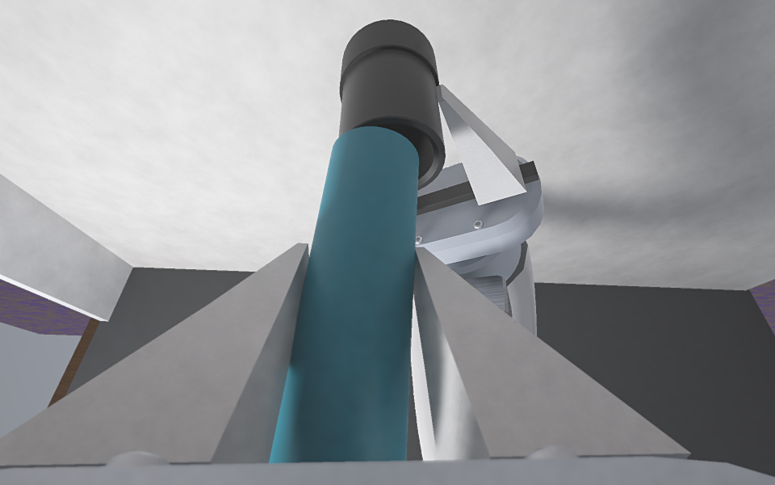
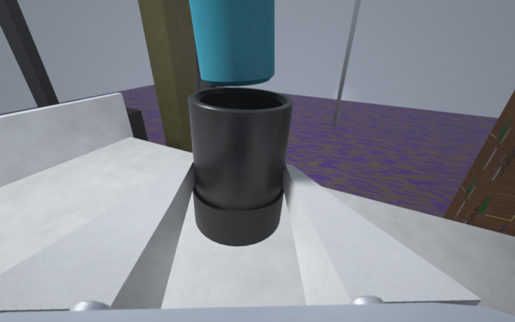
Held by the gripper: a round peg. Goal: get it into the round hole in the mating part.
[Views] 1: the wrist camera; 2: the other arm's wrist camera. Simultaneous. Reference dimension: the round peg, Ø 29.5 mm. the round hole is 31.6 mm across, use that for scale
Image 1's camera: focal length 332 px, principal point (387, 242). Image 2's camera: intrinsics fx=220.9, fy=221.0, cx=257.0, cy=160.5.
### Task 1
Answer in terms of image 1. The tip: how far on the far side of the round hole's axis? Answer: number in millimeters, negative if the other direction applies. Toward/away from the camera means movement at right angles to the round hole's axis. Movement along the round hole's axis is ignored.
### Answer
-7.5
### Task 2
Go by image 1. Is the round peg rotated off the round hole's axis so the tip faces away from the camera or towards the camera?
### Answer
Towards
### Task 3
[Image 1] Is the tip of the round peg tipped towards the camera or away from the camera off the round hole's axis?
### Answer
Towards
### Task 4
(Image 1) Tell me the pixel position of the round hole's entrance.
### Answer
(391, 162)
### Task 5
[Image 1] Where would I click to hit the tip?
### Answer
(375, 156)
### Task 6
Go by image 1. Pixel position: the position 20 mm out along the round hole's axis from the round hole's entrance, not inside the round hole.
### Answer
(392, 205)
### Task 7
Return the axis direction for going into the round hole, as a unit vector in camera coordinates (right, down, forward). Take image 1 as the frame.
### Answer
[-0.01, -0.85, 0.52]
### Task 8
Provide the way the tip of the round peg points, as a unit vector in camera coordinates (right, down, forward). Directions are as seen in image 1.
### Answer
[0.08, -0.88, 0.48]
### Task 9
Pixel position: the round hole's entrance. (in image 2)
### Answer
(241, 96)
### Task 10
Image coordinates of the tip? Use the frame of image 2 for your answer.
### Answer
(238, 80)
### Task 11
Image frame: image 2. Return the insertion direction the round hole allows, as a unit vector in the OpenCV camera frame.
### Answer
[-0.06, 0.88, 0.48]
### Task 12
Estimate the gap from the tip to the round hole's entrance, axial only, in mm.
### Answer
4.6 mm
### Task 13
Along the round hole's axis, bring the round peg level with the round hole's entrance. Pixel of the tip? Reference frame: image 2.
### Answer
(238, 91)
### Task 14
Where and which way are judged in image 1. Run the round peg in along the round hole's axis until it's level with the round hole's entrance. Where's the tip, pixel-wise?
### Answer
(375, 146)
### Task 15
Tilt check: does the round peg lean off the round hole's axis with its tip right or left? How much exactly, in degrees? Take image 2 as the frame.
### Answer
Right, 6°
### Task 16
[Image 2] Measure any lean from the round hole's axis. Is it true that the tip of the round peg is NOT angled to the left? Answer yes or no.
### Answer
yes
